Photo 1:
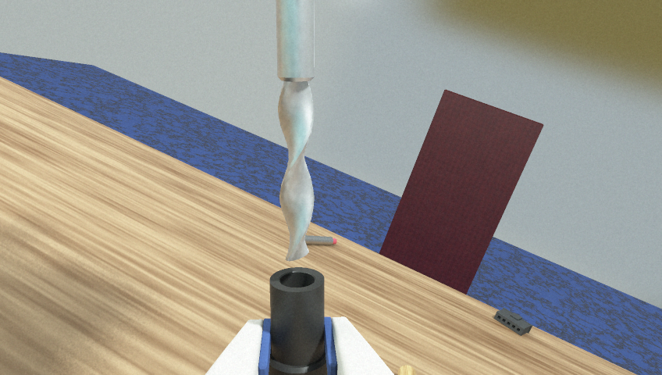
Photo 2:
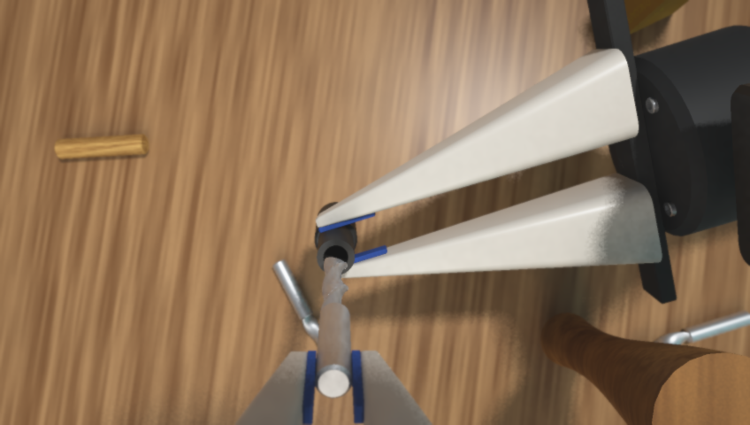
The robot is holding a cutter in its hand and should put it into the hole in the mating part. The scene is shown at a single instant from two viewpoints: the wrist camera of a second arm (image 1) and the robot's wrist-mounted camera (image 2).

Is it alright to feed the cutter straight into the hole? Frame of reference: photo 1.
Yes. It's lined up and straight, so guide it straight in.
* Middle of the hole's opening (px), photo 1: [297, 279]
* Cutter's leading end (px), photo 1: [297, 255]
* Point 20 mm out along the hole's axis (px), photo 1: [296, 193]
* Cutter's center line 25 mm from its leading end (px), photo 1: [296, 143]
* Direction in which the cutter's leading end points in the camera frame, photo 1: [-0.01, 0.96, 0.27]
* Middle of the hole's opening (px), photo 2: [335, 257]
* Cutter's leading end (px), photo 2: [335, 263]
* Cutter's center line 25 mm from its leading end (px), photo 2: [335, 294]
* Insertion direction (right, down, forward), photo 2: [-0.07, -0.25, 0.97]
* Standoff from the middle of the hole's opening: 6 mm
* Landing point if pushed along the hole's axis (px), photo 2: [335, 257]
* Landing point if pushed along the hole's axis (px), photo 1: [297, 279]

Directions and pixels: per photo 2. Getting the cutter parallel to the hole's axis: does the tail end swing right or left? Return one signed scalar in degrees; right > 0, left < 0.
0

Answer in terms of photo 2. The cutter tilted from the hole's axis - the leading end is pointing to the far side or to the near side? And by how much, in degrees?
0°
